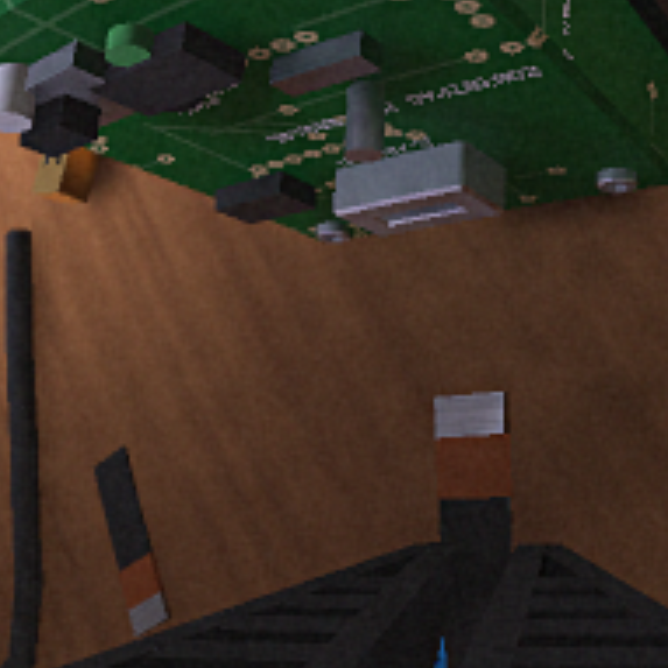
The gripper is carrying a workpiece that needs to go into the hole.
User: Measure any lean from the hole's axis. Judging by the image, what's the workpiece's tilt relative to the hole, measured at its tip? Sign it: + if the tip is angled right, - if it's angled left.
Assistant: -2°

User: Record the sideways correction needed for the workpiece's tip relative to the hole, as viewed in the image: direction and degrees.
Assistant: Right, 2°

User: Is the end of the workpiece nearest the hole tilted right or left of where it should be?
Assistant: left

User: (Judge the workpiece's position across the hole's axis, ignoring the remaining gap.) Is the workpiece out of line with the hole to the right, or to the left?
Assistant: right

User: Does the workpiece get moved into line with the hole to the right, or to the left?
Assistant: left
